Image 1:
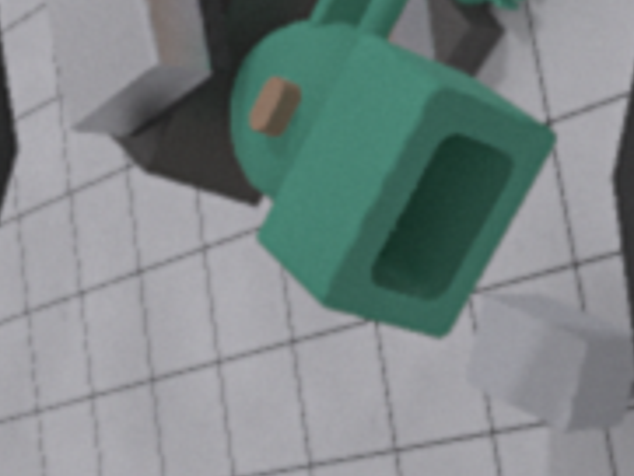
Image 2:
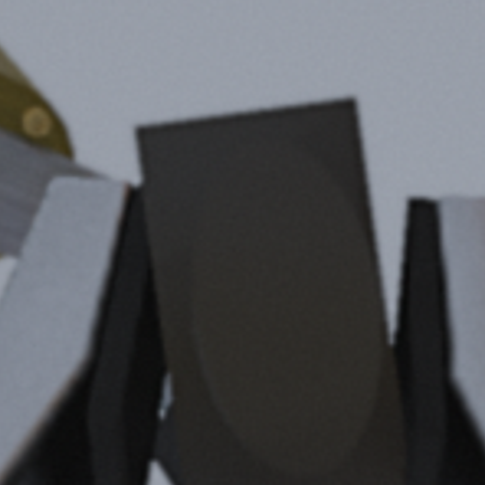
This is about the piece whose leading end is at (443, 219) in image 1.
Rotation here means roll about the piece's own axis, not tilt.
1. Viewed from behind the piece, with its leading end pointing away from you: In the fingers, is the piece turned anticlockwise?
Yes
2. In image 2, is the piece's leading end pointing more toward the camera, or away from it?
Away
